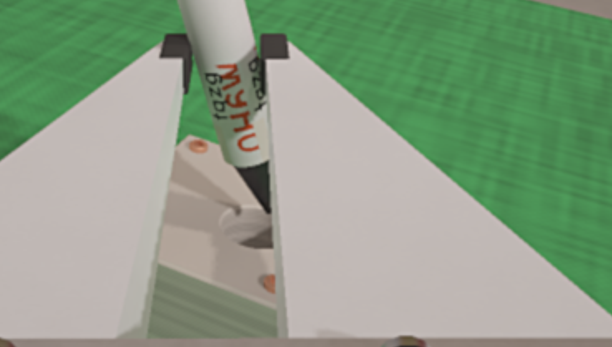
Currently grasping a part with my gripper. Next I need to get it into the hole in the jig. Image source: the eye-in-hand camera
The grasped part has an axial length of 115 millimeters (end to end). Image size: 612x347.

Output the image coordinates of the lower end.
(269, 212)

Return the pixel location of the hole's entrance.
(256, 226)

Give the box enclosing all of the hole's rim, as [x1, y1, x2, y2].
[221, 206, 291, 247]

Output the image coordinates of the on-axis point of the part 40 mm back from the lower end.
(223, 45)

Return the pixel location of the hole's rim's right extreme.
(291, 232)

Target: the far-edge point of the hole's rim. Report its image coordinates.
(260, 206)

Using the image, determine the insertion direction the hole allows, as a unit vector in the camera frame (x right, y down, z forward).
[-0.14, 0.90, 0.42]

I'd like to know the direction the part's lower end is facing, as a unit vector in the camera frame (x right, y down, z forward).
[0.23, 0.88, 0.42]

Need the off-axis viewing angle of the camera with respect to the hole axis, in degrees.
56°

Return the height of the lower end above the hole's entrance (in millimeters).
4 mm

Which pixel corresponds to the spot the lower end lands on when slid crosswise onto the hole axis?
(259, 211)

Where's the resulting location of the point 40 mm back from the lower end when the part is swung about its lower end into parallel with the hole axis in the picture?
(298, 42)

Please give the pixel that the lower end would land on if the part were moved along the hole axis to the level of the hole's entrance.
(266, 227)

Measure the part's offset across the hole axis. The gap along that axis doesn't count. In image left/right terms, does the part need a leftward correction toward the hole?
Yes

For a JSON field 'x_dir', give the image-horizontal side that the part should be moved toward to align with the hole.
left

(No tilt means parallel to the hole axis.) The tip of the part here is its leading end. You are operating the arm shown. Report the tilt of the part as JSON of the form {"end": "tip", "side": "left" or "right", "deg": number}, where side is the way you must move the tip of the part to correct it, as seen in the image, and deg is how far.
{"end": "tip", "side": "left", "deg": 21}

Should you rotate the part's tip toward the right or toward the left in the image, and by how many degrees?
Toward the left, 21°
